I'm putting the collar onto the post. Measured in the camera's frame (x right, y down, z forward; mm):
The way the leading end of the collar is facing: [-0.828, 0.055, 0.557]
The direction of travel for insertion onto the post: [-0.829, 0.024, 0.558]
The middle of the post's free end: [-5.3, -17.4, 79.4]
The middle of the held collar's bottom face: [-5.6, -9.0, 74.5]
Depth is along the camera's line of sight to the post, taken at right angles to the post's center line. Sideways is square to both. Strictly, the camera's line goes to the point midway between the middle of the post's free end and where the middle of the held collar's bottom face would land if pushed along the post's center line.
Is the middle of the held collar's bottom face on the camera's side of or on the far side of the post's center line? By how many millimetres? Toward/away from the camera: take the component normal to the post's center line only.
camera's side, 6.1 mm
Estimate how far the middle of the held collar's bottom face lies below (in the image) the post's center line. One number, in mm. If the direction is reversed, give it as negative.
7.2
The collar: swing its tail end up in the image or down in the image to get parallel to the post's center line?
down
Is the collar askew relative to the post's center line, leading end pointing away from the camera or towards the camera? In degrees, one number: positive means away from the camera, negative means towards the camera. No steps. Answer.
0
